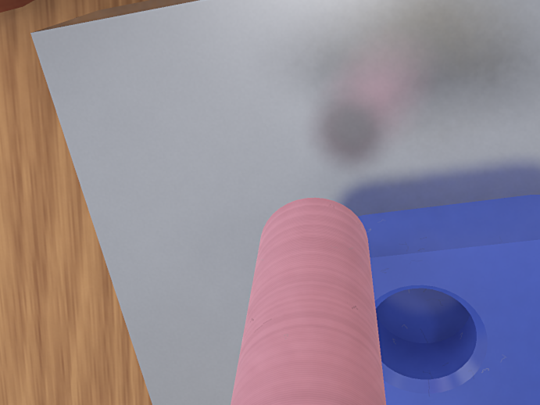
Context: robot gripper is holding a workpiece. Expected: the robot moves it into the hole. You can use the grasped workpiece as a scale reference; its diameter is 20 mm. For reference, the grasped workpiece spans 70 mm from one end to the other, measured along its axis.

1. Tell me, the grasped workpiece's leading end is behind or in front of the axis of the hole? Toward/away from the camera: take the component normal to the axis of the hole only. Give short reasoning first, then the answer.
Tip at (314, 245), hole at (422, 340)
Gap along the axis ≈ 11.9 mm
Pushed straight in, it lands at (323, 216)
Its miss has a component of 108.8 px toward the viewer
Scale that way ≈ 4.22 px/mm
Offset = 108.8 / 4.22 = 25.8 mm
Final answer: in front
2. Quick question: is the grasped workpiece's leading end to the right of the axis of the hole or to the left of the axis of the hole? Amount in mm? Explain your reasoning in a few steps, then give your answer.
Tip at (314, 245), hole at (422, 340)
Gap along the axis ≈ 11.9 mm
Pushed straight in, it lands at (323, 216)
Its miss has a component of 113.0 px to the left
Scale that way ≈ 4.88 px/mm
Offset = 113.0 / 4.88 = 23.2 mm
Final answer: 23.2 mm left
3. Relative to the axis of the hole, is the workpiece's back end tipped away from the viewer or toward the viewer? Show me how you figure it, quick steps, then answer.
If it were straight, the workpiece would be seen about 31° from end-on
It's seen about 32° from end-on
Its back end leans 32 - 31 = 1° away from the viewer, so its tip points toward the viewer
Final answer: away
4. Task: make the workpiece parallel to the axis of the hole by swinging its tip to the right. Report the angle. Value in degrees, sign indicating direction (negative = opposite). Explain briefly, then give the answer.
Tip at (314, 245)
30 mm back along its center line: (310, 360)
If it were straight, that would be at (282, 351)
The difference has a component of 28.8 px to the right
At about 7.04 px/mm, that's 28.8 / 7.04 = 4.1 mm
Its back end leans asin(4.1 / 30) = 8° that way, so its tip points to the left
Final answer: 8
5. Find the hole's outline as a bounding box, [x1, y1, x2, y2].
[367, 293, 477, 385]
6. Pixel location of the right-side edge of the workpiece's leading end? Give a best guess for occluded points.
(367, 249)
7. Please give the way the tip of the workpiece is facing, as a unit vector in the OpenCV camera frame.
[0.00, -0.34, 0.94]
